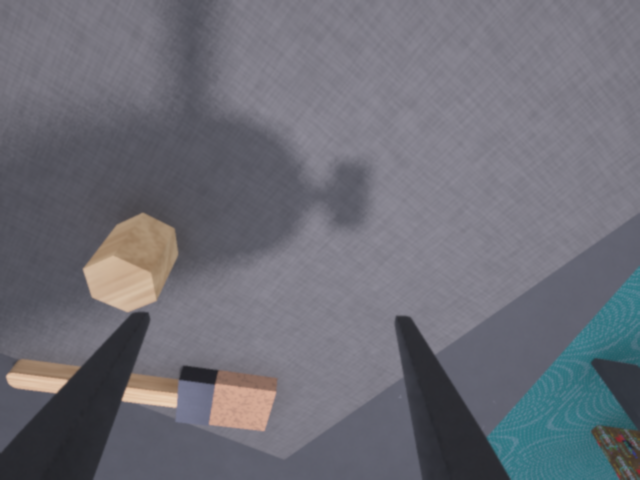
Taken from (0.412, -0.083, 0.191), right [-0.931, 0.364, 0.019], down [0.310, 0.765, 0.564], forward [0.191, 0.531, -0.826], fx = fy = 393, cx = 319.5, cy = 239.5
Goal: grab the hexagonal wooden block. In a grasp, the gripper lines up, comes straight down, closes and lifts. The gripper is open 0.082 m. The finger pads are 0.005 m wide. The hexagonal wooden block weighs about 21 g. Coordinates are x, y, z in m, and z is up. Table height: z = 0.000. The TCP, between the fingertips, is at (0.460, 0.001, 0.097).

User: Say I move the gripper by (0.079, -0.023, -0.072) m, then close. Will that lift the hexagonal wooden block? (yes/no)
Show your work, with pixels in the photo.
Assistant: Open fingertips: (34, 223) and (203, 227)
Their height above the table: 0.025 m
Way in: clear.
Between the pads: nothing. They close 0.005 m to the side of it.
Answer: no

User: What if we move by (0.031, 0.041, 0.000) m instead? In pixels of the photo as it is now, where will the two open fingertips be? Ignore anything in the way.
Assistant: (145, 404) and (349, 405)

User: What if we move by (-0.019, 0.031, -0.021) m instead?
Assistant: (252, 316) and (450, 319)

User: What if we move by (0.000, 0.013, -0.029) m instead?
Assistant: (193, 286) and (391, 289)

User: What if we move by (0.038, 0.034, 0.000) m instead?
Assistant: (119, 399) and (325, 401)
